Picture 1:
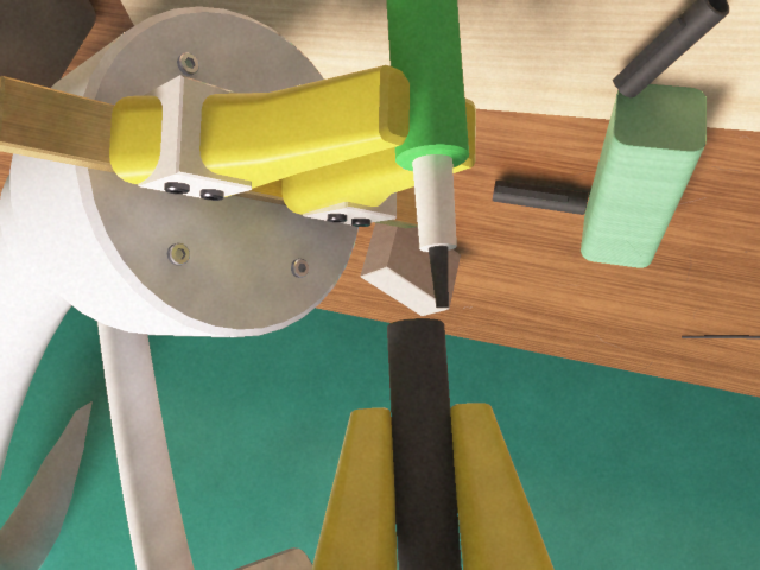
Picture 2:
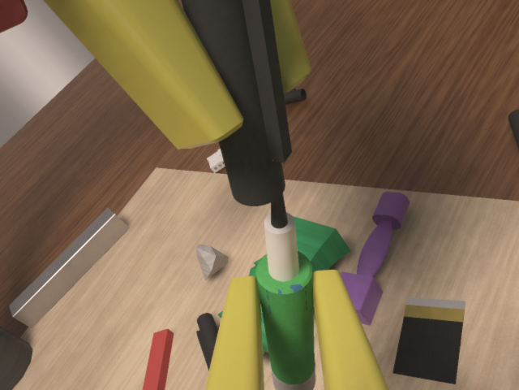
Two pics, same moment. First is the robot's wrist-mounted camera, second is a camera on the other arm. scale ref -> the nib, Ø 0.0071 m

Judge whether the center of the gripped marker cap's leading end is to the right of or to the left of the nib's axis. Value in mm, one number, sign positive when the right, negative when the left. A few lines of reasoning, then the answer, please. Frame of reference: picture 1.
Leading end at (415, 324), nib at (442, 307)
Gap along the axis ≈ 2.6 mm
Pushed straight on, it lands at (414, 309)
Its miss has a component of 27.8 px to the left
Scale that way ≈ 5.83 px/mm
Offset = 27.8 / 5.83 = 4.8 mm
Final answer: -4.8
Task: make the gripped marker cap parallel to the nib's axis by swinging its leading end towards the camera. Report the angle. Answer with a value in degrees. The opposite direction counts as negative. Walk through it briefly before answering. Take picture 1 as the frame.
If it were straight, the gripped marker cap would be seen about 84° from end-on
It's seen about 79° from end-on
Its tail end leans 84 - 79 = 5° nearer to the camera, so its leading end points further from the camera
Final answer: 5
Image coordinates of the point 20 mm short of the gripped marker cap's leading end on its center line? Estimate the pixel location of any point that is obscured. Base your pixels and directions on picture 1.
(422, 443)
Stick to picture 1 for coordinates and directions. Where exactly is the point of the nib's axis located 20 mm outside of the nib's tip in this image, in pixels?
(450, 426)
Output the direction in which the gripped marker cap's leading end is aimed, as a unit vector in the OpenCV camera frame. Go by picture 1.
[-0.04, -0.97, 0.26]
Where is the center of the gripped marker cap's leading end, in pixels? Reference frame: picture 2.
(258, 189)
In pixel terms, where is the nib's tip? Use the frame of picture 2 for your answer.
(275, 185)
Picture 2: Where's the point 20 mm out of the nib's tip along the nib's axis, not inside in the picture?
(267, 94)
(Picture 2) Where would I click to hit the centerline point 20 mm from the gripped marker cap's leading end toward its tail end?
(237, 91)
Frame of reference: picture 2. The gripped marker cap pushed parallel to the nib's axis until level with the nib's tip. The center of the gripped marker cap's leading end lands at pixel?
(260, 199)
